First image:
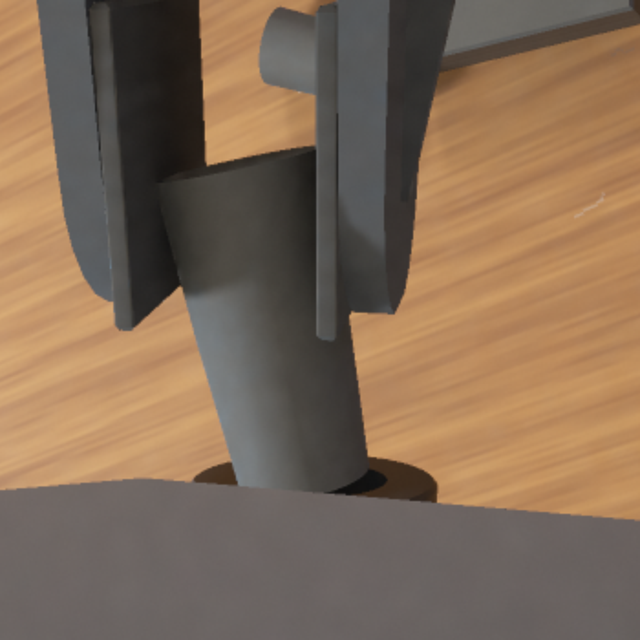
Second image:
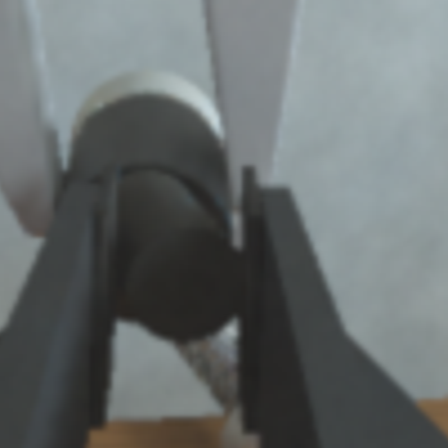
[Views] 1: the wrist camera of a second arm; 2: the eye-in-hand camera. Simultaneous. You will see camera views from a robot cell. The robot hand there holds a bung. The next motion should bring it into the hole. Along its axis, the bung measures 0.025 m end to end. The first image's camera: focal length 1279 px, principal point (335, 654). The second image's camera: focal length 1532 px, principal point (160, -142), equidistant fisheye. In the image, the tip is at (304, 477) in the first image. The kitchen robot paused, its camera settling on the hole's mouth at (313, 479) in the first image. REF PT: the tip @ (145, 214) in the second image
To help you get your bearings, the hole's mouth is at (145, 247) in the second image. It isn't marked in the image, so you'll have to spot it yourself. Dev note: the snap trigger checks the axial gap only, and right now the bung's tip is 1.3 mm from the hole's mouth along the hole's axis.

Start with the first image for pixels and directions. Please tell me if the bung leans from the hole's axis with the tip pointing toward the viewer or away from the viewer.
Away

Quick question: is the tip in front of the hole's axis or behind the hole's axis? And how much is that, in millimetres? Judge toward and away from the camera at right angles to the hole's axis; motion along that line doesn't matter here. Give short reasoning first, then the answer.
The first image: tip at (304, 477), hole at (313, 479)
The second image: tip at (145, 214), hole at (145, 247)
Let g be the gap along the axis, d the offset away from the first image's camera, and s the offset to the right in the first image
s ≈ -0.8 mm
In the first image it looks 0.1 mm out along the axis: 0.97 g + 0.23 d = 0.1
In the second image it looks -4.0 mm out along the axis: 0.41 g + 0.9 d + 0.16 s = -4.0
Solving: g = 1.3 mm, d = -4.9 mm
Answer: In front, 4.9 mm

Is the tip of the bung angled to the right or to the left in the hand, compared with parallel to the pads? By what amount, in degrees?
Right, 12°

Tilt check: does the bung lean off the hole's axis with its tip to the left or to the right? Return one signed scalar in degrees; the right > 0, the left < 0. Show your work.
Tip at (304, 477)
20 mm back along its center line: (253, 235)
If it were straight, that would be at (302, 229)
The difference has a component of 49.4 px to the left
At about 12.73 px/mm, that's 49.4 / 12.73 = 3.9 mm
Its back end leans asin(3.9 / 20) = 11° that way, so its tip points to the right
Answer: 11

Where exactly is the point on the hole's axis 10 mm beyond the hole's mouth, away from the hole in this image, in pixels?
(312, 364)

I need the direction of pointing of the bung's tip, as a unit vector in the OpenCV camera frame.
[0.19, 0.89, 0.42]

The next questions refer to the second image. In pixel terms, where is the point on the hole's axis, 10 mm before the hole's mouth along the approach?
(145, 282)

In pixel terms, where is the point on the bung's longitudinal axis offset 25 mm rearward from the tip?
(187, 285)

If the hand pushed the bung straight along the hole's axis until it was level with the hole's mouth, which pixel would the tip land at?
(145, 210)

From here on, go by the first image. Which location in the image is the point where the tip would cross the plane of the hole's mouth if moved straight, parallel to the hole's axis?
(304, 493)
